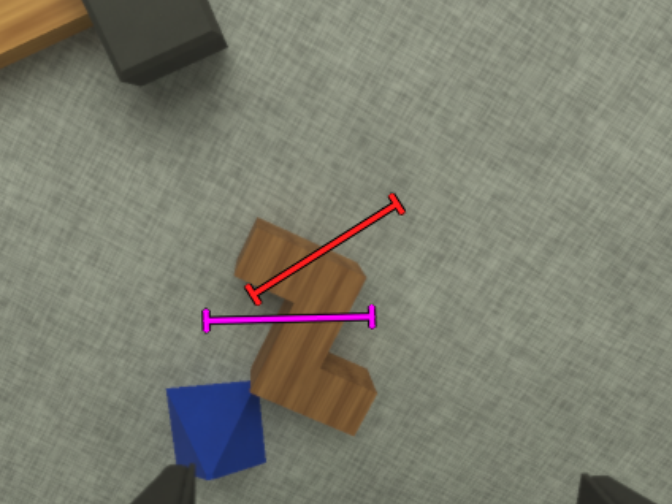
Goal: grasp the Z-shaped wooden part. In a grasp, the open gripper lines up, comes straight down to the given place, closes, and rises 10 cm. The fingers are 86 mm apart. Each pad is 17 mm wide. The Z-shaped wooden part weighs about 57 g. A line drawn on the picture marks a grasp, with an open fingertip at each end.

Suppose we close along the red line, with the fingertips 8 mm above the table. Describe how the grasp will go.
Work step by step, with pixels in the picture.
Open fingertips: [253, 294] and [396, 203]
Way in: clear.
The fingers overlap it by 18 mm from their tips.
Width at the pads: 32 mm
Once gripped, the pads press on it about 15° from head-on.
Weight: about 57 g
Center of mass: [305, 325], 30 mm horizontally from the middle of where it's gripped
The pads can hold that.
Answer: It's held firmly, and lifts cleanly.
